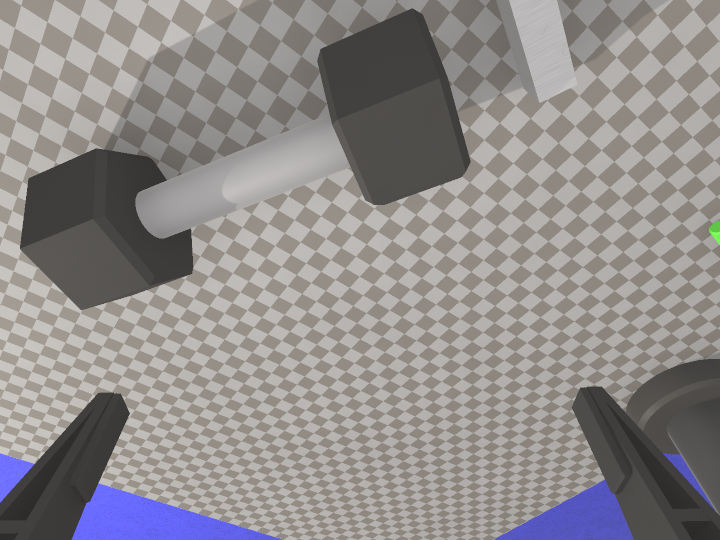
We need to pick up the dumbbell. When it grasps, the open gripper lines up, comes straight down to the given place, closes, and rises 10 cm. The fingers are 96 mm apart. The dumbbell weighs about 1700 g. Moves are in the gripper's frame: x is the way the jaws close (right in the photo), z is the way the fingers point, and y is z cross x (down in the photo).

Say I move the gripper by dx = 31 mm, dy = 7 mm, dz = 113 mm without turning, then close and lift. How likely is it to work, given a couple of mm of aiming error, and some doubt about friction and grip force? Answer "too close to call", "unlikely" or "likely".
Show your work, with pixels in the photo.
Open fingertips: (309, 192) and (537, 191)
Their height above the table: 51 mm
Way in: clear.
The fingers overlap it by 13 mm from their tips.
They meet a corner or a slope.
That's too steep for friction to hold.
Answer: unlikely

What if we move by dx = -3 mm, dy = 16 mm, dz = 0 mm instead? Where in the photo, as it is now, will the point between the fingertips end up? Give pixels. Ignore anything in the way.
(341, 443)

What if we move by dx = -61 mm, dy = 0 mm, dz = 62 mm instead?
(159, 243)

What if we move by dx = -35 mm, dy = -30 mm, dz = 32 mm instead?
(198, 202)
